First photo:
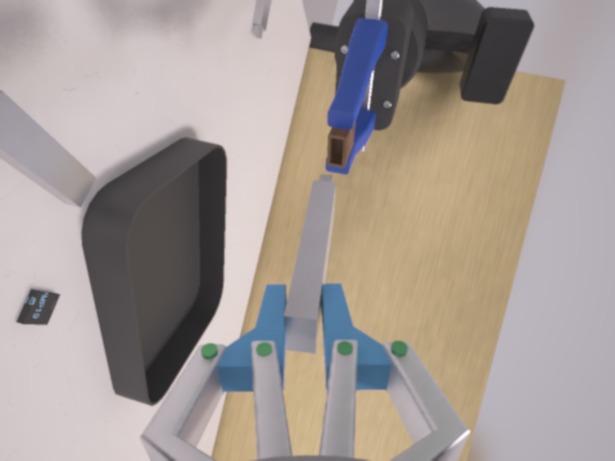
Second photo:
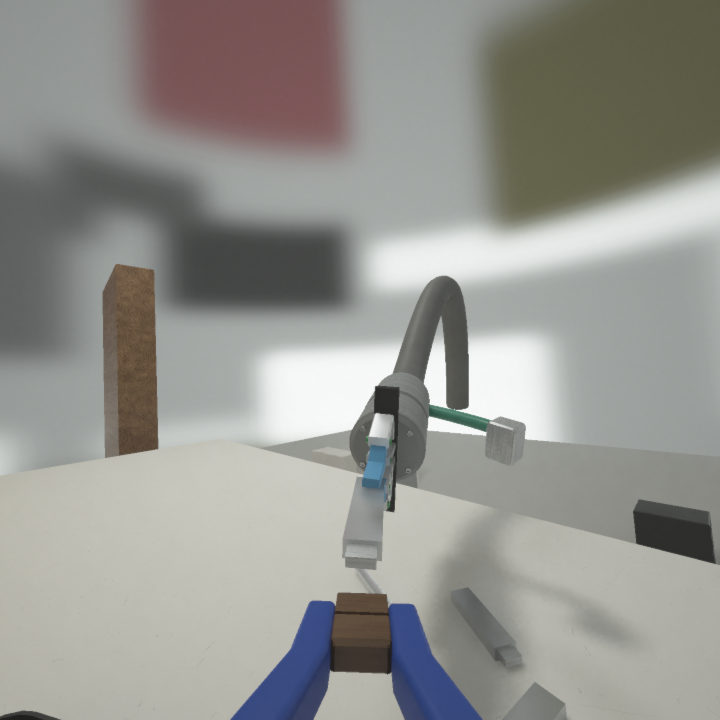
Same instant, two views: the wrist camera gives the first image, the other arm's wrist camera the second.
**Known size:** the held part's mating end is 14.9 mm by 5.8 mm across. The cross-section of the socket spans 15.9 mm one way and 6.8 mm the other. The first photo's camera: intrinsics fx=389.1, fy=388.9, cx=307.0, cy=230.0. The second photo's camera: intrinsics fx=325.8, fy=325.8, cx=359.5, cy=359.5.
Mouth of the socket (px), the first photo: (336, 151)
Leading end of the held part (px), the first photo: (325, 186)
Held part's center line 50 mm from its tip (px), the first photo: (312, 263)
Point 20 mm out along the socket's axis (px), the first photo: (326, 174)
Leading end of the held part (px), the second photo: (360, 563)
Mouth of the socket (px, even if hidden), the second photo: (361, 607)
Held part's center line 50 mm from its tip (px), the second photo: (367, 507)
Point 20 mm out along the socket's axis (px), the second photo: (362, 576)
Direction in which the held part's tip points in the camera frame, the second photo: [-0.09, 0.07, -0.99]
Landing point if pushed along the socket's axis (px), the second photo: (359, 602)
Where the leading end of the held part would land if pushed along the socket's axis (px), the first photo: (339, 154)

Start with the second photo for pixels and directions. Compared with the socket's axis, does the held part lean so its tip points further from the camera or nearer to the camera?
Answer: Further

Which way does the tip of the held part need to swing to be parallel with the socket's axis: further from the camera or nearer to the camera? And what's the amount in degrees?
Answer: Nearer, 9°

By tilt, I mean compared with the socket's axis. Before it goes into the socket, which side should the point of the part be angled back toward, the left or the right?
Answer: It should be angled back toward the right.

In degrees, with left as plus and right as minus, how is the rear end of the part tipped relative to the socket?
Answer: -4°

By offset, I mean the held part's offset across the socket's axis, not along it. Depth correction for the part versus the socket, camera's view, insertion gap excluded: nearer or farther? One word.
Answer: farther

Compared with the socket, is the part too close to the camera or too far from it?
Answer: Too close
